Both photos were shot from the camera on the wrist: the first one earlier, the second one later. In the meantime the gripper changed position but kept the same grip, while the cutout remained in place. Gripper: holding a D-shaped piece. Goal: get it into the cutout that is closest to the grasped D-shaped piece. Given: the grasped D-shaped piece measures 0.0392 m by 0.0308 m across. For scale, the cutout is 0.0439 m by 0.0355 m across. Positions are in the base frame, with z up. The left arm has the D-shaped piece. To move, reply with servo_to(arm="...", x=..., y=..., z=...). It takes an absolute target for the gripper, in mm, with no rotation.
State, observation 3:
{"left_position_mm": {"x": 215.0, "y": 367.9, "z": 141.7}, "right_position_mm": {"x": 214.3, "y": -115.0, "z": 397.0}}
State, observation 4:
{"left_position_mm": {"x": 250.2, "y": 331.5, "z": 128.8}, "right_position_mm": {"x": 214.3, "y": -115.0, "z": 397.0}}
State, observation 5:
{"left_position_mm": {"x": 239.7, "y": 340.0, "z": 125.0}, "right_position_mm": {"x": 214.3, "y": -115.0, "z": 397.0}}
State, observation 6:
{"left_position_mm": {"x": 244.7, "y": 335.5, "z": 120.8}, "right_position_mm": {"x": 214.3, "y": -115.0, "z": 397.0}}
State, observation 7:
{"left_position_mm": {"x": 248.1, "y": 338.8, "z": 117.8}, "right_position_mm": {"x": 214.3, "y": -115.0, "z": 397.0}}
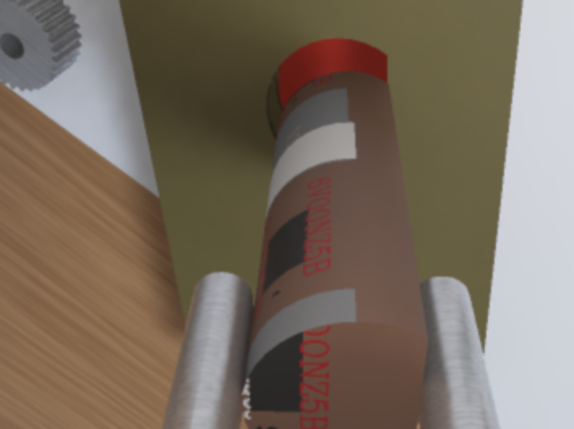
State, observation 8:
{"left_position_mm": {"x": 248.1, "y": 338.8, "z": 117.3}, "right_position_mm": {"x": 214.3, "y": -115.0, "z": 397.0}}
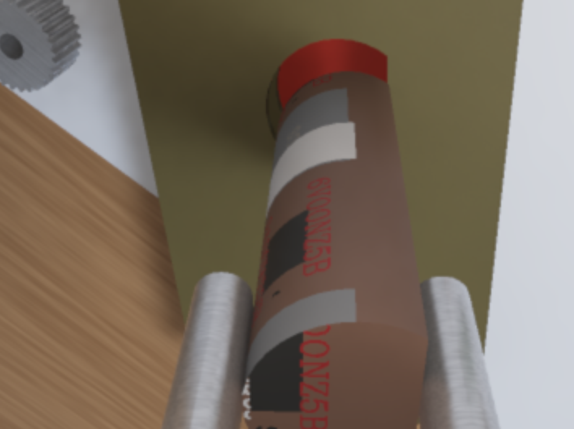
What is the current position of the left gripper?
{"x": 248.1, "y": 338.8, "z": 117.3}

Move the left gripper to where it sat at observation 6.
servo_to(arm="left", x=244.7, y=335.5, z=120.8)
